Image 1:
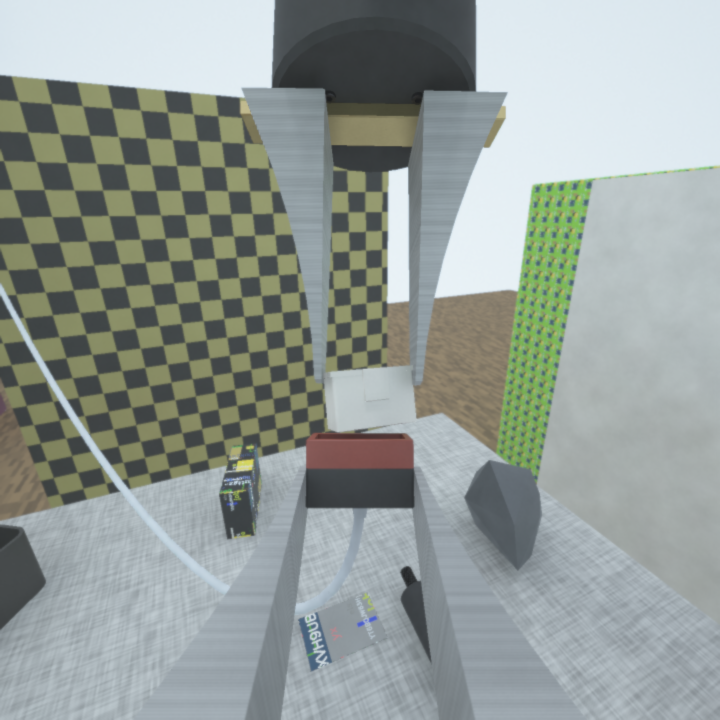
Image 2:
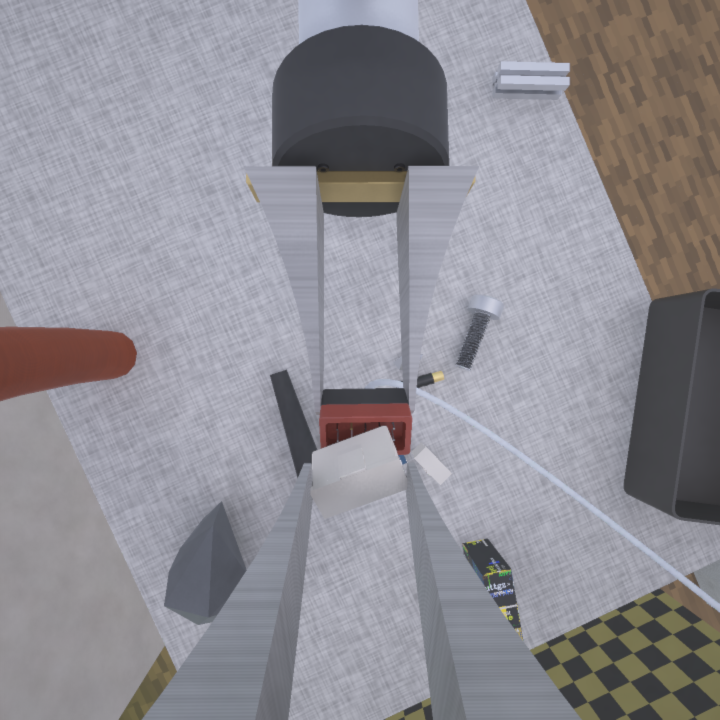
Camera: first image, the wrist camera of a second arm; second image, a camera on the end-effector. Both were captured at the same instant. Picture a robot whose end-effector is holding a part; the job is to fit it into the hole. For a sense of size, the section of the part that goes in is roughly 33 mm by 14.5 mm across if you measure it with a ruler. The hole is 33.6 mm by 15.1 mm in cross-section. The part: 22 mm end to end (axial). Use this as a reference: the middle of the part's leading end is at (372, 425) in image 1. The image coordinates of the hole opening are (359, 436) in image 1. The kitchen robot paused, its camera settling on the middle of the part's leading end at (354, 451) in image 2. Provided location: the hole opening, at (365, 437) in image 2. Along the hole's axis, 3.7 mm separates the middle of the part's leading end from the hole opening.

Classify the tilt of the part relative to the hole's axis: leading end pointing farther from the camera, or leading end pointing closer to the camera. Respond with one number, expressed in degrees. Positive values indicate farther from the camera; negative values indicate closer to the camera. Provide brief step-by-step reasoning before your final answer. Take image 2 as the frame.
Leading end at (354, 451)
20 mm back along its center line: (359, 485)
If it were straight, that would be at (355, 486)
The difference has a component of 0.5 px closer to the camera
At about 2.04 px/mm, that's 0.5 / 2.04 = 0.2 mm
Its tail end leans asin(0.2 / 20) = 1° that way, so its leading end points farther from the camera
So: +1

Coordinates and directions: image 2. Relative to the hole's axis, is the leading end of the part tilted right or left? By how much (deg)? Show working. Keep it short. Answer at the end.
Leading end at (354, 451)
20 mm back along its center line: (359, 485)
If it were straight, that would be at (355, 486)
The difference has a component of 4.9 px right
At about 2.7 px/mm, that's 4.9 / 2.7 = 1.8 mm
Its tail end leans asin(1.8 / 20) = 5° that way, so its leading end points left
So: Left, 5 degrees

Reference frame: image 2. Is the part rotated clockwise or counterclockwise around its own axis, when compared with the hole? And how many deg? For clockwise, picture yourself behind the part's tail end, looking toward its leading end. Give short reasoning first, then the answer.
Across its leading end, its midline runs from (317, 464) to (391, 437)
Matched to the hole, that would run from (314, 454) to (393, 448)
So it's rolled about 20° counterclockwise
So: Counterclockwise, 20 degrees

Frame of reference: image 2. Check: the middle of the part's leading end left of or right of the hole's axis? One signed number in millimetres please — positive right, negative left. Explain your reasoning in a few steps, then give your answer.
Leading end at (354, 451), hole at (365, 437)
Gap along the axis ≈ 3.7 mm
Pushed straight in, it lands at (354, 445)
Its miss has a component of 11.7 px left
Scale that way ≈ 2.35 px/mm
Offset = 11.7 / 2.35 = 5.0 mm
So: -5.0

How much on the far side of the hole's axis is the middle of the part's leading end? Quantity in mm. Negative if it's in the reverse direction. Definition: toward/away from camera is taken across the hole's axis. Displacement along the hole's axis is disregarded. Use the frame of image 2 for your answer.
+4.3

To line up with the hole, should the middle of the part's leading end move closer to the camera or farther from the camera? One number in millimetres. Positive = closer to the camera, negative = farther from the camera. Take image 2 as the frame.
+4.3

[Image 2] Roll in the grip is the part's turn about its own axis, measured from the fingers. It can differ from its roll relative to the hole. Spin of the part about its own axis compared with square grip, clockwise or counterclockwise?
Counterclockwise
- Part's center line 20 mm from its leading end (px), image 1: (367, 375)
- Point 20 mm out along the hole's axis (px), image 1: (359, 384)
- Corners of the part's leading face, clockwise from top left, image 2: (311, 452), (386, 424), (396, 450), (324, 476)
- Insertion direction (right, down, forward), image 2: [-0.02, -0.43, 0.90]
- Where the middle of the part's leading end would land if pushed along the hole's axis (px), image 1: (372, 434)

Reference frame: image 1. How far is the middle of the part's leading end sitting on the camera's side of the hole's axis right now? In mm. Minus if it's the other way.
-4.5

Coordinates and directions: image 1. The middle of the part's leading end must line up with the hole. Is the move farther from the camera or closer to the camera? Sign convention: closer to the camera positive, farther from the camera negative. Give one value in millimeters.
+4.5
